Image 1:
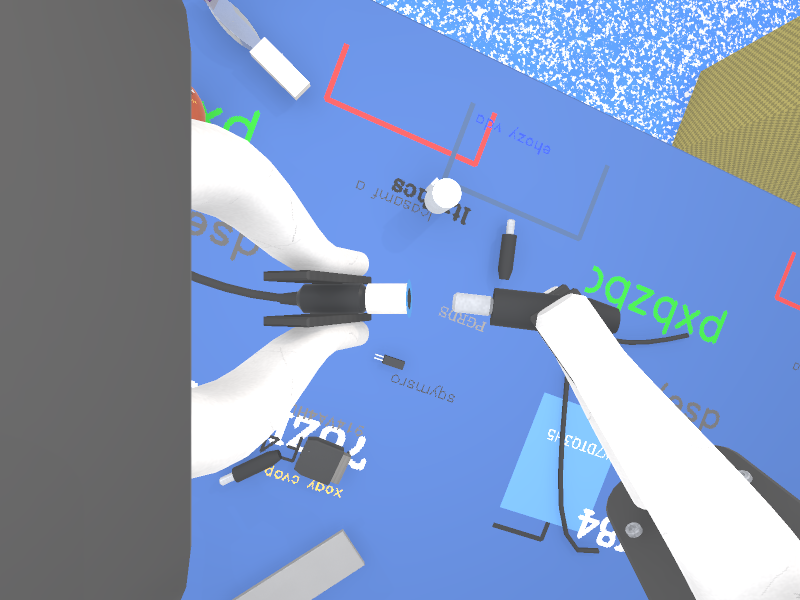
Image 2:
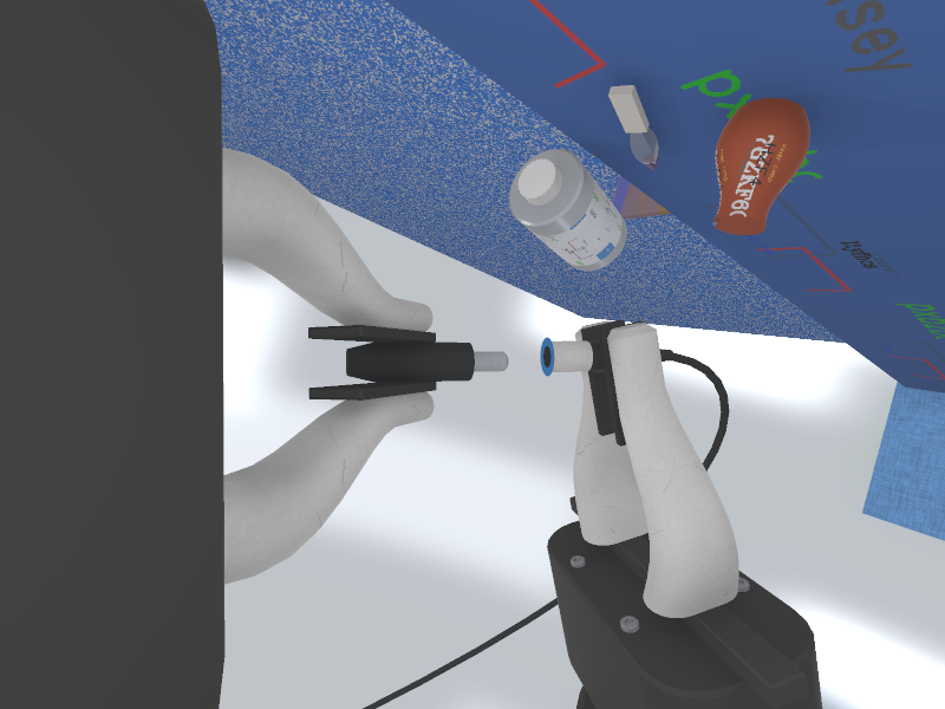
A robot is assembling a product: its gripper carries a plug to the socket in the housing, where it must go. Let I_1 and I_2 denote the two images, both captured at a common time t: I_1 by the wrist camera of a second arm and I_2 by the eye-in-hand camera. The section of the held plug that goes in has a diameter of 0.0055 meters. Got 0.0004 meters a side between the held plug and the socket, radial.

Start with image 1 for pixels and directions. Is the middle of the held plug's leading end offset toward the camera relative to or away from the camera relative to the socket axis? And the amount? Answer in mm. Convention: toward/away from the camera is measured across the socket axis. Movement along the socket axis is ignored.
toward, 1.0 mm
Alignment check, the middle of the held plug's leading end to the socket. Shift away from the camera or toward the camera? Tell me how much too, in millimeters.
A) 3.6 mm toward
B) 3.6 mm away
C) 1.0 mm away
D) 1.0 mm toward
C
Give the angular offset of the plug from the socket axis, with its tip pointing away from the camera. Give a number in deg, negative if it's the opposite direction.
-1
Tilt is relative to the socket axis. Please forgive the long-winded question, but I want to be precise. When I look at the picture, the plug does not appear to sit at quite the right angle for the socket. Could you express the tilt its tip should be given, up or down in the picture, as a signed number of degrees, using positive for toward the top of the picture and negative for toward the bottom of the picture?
-7°
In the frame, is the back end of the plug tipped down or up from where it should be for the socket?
down
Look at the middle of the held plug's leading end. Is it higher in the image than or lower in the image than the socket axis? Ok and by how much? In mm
lower, 0.9 mm
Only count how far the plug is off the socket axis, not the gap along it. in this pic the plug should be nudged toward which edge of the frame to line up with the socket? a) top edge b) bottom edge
a
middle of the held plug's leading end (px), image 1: (452, 301)
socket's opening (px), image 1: (409, 298)
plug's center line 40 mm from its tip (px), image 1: (603, 319)
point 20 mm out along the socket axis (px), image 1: (479, 298)
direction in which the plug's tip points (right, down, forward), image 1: [-0.98, -0.12, 0.15]
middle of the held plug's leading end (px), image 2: (505, 361)
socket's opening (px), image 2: (547, 356)
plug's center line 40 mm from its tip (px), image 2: (359, 362)
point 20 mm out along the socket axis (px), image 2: (479, 357)
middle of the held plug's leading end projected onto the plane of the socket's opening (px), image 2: (548, 360)
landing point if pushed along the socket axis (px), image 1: (408, 301)
